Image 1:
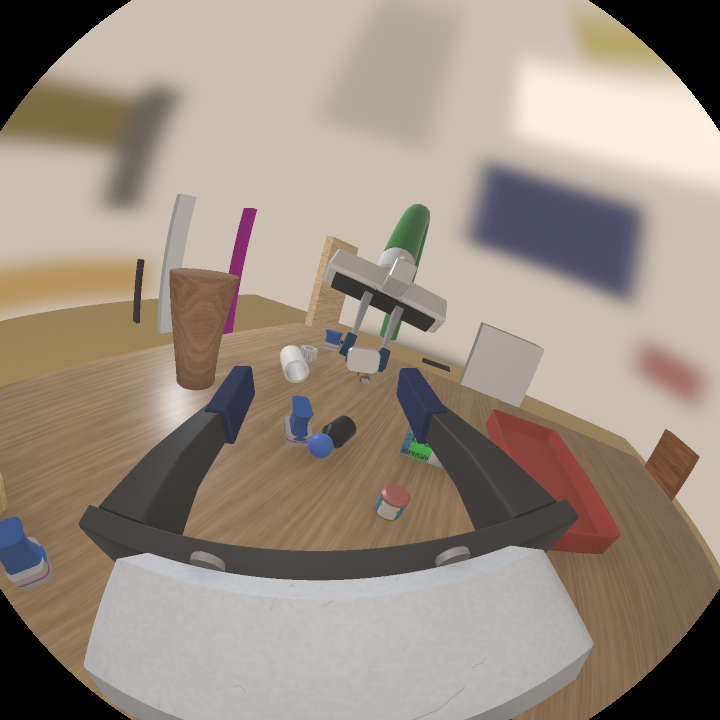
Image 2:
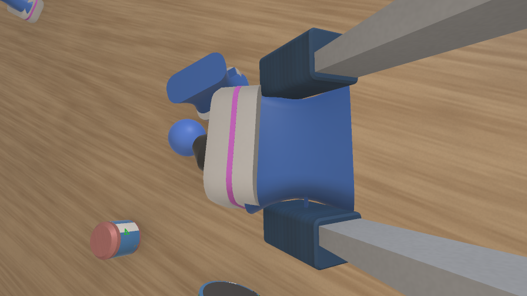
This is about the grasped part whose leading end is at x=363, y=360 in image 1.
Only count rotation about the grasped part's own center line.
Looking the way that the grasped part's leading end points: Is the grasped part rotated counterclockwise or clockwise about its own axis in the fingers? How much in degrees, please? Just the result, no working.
17.6 degrees clockwise
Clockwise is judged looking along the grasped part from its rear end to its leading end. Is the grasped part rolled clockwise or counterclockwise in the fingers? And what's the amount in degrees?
17.6 degrees clockwise
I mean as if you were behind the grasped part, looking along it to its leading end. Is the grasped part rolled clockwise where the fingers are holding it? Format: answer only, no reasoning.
yes
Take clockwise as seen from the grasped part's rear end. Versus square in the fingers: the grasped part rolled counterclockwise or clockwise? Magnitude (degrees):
17.6 degrees clockwise
